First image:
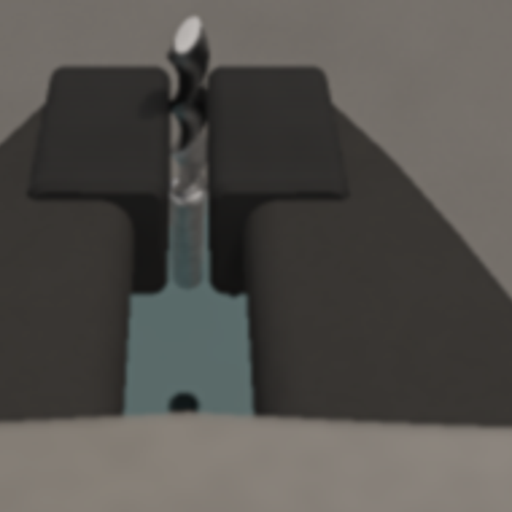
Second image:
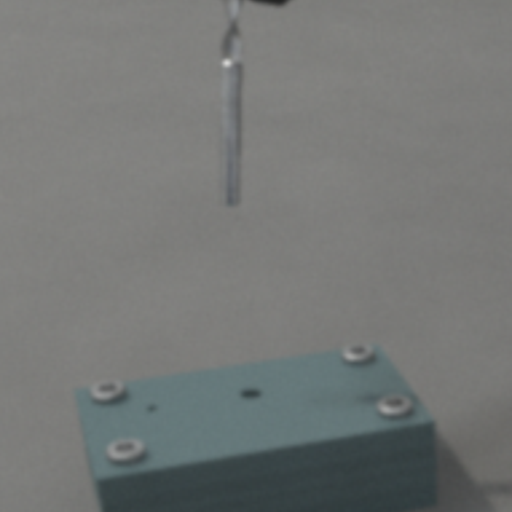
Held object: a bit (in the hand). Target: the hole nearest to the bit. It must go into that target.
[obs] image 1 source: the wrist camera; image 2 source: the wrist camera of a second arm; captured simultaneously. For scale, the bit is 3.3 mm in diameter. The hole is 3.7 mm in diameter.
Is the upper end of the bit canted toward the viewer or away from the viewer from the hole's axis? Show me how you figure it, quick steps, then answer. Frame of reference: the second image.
If it were straight, the bit would be seen about 72° from end-on
It's seen about 79° from end-on
Its upper end leans 79 - 72 = 7° away from the viewer, so its bottom points toward the viewer
Answer: Away

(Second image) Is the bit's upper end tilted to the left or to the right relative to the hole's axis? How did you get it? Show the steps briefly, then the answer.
Bottom at (229, 204)
30 mm back along its center line: (232, 8)
If it were straight, that would be at (208, 10)
The difference has a component of 24.8 px to the right
At about 6.62 px/mm, that's 24.8 / 6.62 = 3.7 mm
Its upper end leans asin(3.7 / 30) = 7° that way, so its bottom points to the left
Answer: Right

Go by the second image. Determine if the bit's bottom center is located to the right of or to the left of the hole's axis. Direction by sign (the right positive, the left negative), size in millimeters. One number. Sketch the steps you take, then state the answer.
Bottom at (229, 204), hole at (251, 392)
Gap along the axis ≈ 33.4 mm
Pushed straight in, it lands at (249, 387)
Its miss has a component of 1.1 px to the left
Scale that way ≈ 5.7 px/mm
Offset = 1.1 / 5.7 = 0.2 mm
Answer: -0.2

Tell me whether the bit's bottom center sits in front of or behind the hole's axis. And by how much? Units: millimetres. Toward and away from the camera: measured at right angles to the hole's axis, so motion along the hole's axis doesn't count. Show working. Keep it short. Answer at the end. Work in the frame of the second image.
The second image: bottom at (229, 204), hole at (251, 392)
The first image: bottom at (187, 275), hole at (183, 405)
Let g be the gap along the axis, d the offset away from the second image's camera, and s the offset to the right in the second image
s ≈ -0.2 mm
In the second image it looks 31.1 mm out along the axis: 0.9 g + 0.44 d = 31.1
In the first image it looks 2.0 mm across the axis (right is positive): 0.8 d - 0.61 s = 2.0
Solving: g = 33.4 mm, d = 2.3 mm
Answer: 2.3 mm behind
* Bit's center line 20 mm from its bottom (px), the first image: (187, 197)
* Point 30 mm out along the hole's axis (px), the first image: (169, 284)
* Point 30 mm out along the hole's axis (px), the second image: (233, 229)
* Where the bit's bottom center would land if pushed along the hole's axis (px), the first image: (200, 412)

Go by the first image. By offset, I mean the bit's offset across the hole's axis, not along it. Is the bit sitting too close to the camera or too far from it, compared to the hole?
Too close

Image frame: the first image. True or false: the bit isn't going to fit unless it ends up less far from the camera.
False
